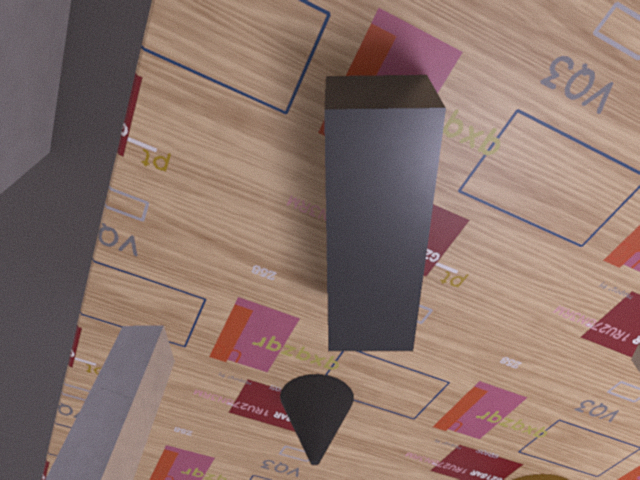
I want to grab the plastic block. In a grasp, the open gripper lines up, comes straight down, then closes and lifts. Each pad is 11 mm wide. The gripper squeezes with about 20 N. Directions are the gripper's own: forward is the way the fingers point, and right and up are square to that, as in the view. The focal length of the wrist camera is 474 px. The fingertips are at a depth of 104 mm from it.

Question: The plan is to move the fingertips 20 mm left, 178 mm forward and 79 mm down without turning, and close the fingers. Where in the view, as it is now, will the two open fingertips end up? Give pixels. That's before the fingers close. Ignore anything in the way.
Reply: (245, 217) and (408, 215)

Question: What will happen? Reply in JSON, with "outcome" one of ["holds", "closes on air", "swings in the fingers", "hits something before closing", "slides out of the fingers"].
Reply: {"outcome": "hits something before closing"}
